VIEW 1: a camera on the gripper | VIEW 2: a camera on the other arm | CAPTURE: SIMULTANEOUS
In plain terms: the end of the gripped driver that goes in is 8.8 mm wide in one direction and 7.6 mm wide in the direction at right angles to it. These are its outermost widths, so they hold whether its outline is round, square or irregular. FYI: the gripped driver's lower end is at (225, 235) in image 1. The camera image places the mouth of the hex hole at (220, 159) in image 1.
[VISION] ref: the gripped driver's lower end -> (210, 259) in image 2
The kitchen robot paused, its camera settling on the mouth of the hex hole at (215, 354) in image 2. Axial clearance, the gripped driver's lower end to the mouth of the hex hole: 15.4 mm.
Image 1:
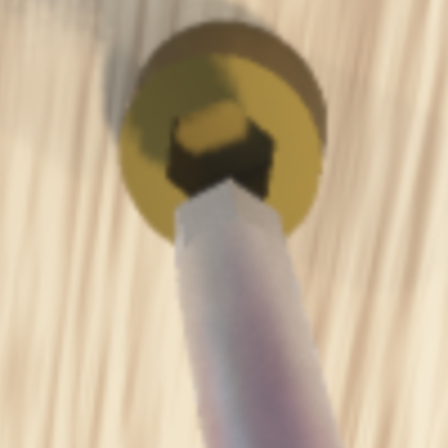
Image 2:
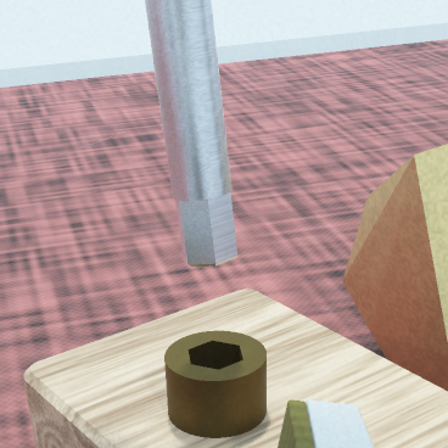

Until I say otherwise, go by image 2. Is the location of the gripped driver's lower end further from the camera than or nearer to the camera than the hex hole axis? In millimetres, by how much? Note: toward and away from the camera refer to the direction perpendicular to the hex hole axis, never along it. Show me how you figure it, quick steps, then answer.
Image 2: tip at (210, 259), hex hole at (215, 354)
Image 1: tip at (225, 235), hex hole at (220, 159)
Let g be the gap along the axis, d the offset away from image 2's camera, and s the offset to the right in image 2
s ≈ -0.3 mm
In image 2 it looks 14.4 mm out along the axis: 0.87 g + 0.49 d = 14.4
In image 1 it looks 1.7 mm across the axis (right is positive): 0.87 d - 0.5 s = 1.7
Solving: g = 15.5 mm, d = 1.8 mm
Answer: 1.8 mm further

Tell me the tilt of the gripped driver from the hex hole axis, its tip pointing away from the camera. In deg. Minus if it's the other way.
-7

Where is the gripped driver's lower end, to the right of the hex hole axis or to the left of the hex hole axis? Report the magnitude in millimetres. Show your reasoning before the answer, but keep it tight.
Tip at (210, 259), hex hole at (215, 354)
Gap along the axis ≈ 15.4 mm
Pushed straight in, it lands at (213, 349)
Its miss has a component of 1.7 px to the left
Scale that way ≈ 6.25 px/mm
Offset = 1.7 / 6.25 = 0.3 mm
Answer: 0.3 mm left

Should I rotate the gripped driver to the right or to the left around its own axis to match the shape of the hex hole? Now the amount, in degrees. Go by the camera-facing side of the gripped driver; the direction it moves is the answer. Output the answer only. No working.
5° left

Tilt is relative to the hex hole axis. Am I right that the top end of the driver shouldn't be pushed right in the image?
No

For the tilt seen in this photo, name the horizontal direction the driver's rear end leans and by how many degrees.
Left, 5°
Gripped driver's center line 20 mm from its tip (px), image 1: (247, 332)
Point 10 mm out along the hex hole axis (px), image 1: (211, 197)
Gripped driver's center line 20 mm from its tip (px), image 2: (193, 121)
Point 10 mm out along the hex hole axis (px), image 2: (213, 297)
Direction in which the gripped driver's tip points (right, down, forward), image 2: [0.14, 0.88, 0.46]
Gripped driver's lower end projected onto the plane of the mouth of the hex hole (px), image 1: (239, 173)
